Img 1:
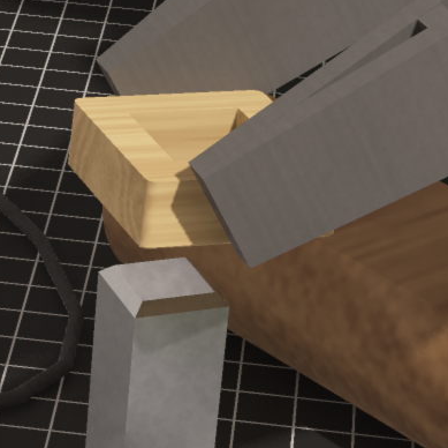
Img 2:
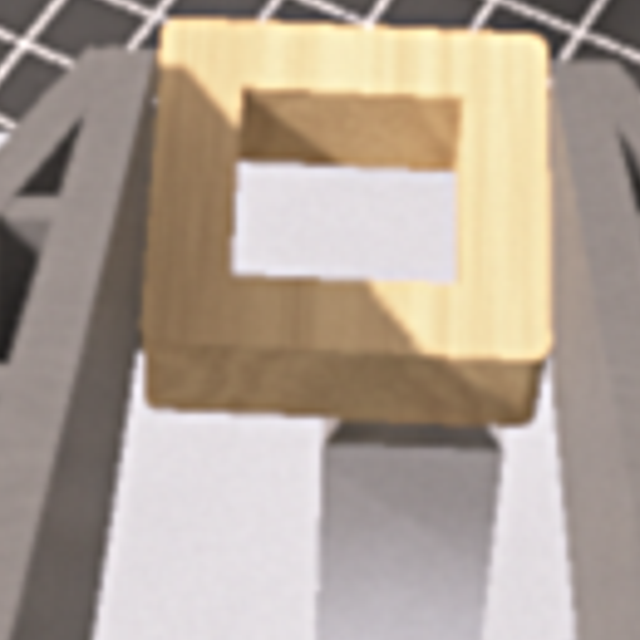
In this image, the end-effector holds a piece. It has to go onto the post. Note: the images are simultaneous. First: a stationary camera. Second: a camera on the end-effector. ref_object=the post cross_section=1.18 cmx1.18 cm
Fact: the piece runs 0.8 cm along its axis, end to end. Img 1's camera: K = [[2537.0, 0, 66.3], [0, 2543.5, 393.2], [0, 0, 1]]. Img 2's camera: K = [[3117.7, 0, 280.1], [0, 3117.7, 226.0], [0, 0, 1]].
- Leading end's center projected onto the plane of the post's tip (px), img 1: (189, 296)
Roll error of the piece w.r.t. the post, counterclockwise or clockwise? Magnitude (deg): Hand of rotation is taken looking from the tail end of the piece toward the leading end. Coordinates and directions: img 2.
0.0°
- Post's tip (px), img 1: (164, 278)
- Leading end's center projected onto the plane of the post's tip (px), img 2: (339, 372)
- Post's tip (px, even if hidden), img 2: (414, 360)
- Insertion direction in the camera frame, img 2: [-0.01, 0.60, 0.80]
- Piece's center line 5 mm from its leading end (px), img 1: (203, 158)
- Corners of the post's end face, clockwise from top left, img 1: (114, 265), (185, 257), (214, 292), (142, 300)
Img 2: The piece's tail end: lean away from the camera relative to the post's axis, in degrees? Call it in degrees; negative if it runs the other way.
-2.7
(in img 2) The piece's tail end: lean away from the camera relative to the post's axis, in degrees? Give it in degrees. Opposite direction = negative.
-2.7
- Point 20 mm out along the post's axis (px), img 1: (178, 121)
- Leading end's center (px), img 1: (198, 199)
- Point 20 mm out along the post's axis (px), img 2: (429, 170)
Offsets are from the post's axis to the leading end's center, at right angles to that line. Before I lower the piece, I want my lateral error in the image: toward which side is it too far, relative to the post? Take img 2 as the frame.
The left.
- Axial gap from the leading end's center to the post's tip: 12.5 mm
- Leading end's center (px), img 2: (344, 257)
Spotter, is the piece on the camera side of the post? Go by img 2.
Yes
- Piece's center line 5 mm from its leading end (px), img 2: (347, 211)
